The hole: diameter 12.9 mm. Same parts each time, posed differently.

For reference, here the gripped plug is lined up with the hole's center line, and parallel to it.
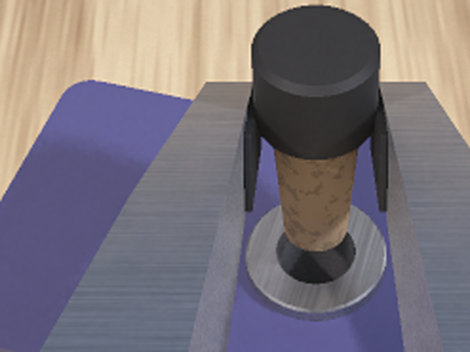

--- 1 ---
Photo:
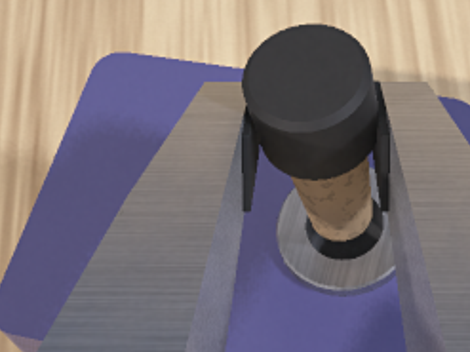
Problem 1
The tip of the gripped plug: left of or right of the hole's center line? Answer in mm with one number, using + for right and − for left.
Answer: -0.1
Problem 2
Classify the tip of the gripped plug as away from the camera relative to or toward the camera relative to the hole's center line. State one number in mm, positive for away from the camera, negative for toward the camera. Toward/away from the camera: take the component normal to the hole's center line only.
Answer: -0.2
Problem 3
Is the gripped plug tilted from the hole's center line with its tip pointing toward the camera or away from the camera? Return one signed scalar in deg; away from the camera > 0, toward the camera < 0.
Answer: 0
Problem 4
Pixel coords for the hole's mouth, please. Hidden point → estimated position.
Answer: (344, 223)
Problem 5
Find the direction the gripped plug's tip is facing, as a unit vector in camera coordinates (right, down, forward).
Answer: [0.14, 0.56, 0.81]
